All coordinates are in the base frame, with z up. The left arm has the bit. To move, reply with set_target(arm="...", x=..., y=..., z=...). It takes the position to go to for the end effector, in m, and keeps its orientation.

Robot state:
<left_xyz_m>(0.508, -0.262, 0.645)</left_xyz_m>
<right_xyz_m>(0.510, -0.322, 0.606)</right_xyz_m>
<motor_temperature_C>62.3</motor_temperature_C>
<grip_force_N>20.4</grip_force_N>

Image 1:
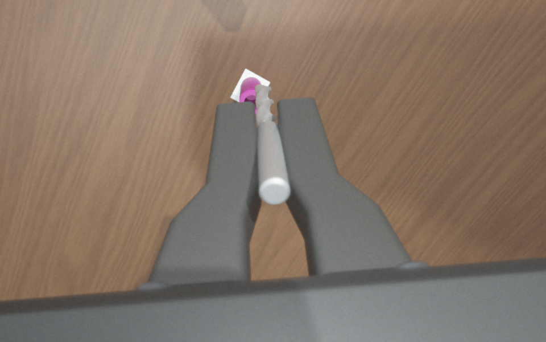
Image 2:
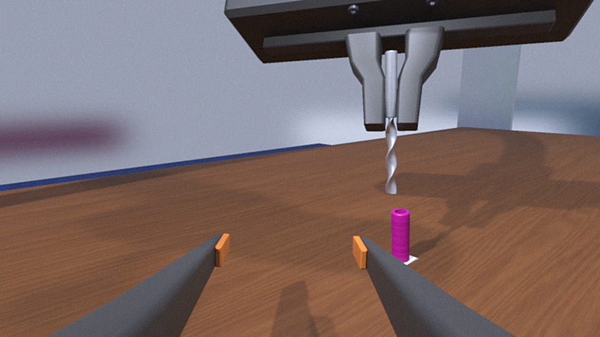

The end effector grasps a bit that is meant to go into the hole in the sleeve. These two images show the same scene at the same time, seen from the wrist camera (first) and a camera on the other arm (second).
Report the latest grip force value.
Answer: 20.4 N
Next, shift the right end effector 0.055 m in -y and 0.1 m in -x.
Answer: set_target(arm="right", x=0.410, y=-0.377, z=0.606)
